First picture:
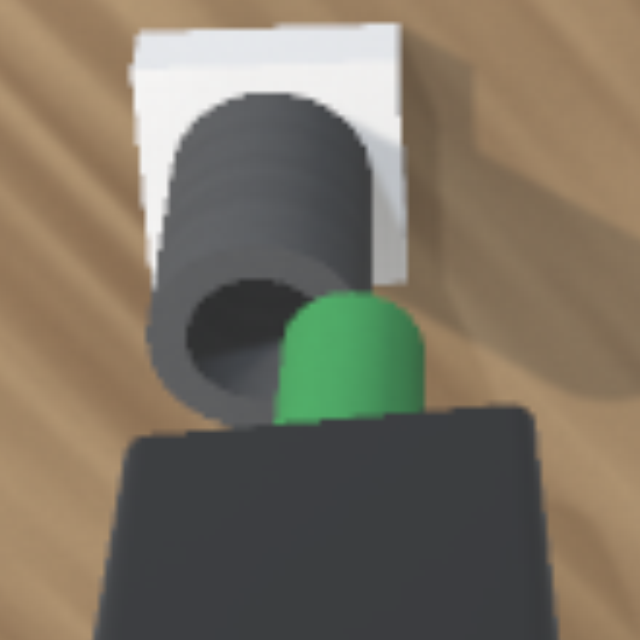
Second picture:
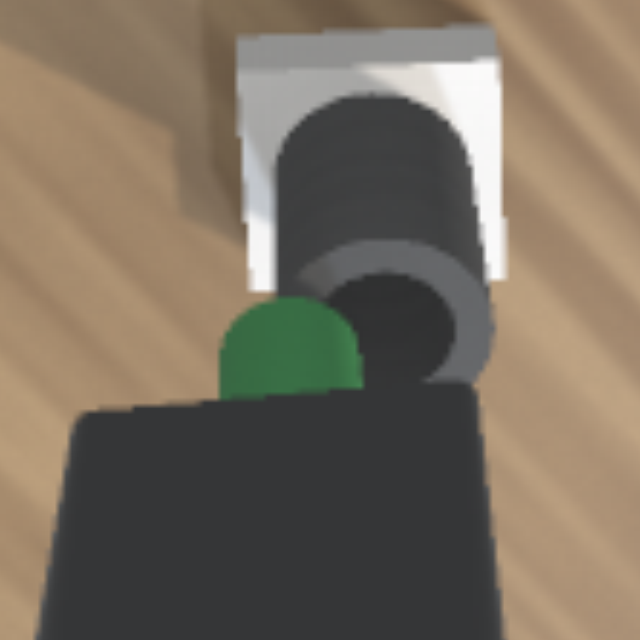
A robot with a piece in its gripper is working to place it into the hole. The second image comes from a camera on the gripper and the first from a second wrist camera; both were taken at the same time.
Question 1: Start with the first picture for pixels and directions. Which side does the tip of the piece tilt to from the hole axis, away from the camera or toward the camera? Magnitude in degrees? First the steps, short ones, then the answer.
Tip at (354, 349)
10 mm back along its center line: (345, 474)
If it were straight, that would be at (351, 470)
The difference has a component of 5.4 px away from the camera
At about 14.44 px/mm, that's 5.4 / 14.44 = 0.4 mm
Its tail end leans asin(0.4 / 10) = 2° that way, so its tip points toward the camera
Final answer: toward, 2 degrees
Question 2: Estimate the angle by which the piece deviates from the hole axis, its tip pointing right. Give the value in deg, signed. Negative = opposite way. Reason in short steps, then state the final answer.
Tip at (354, 349)
10 mm back along its center line: (345, 474)
If it were straight, that would be at (351, 470)
The difference has a component of 5.4 px left
At about 18.03 px/mm, that's 5.4 / 18.03 = 0.3 mm
Its tail end leans asin(0.3 / 10) = 2° that way, so its tip points right
Final answer: +2
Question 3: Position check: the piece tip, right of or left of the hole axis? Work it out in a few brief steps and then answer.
Tip at (354, 349), hole at (258, 339)
Gap along the axis ≈ 1.5 mm
Pushed straight in, it lands at (354, 332)
Its miss has a component of 95.6 px right
Scale that way ≈ 16.55 px/mm
Offset = 95.6 / 16.55 = 5.8 mm
Final answer: right
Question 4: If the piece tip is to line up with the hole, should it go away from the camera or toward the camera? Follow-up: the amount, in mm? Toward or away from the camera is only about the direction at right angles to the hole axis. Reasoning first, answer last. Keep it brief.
The first picture: tip at (354, 349), hole at (258, 339)
The second picture: tip at (289, 356), hole at (383, 332)
Let g be the gap along the axis, d the offset away from the first picture's camera, and s the offset to the right in the first picture
s ≈ 5.8 mm
In the first picture it looks 0.1 mm out along the axis: 0.63 g + 0.78 d - 0.03 s = 0.1
In the second picture it looks 1.0 mm out along the axis: 0.61 g - 0.78 d - 0.1 s = 1.0
Solving: g = 1.5 mm, d = -0.9 mm
Final answer: away, 0.9 mm
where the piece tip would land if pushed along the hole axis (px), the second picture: (289, 340)
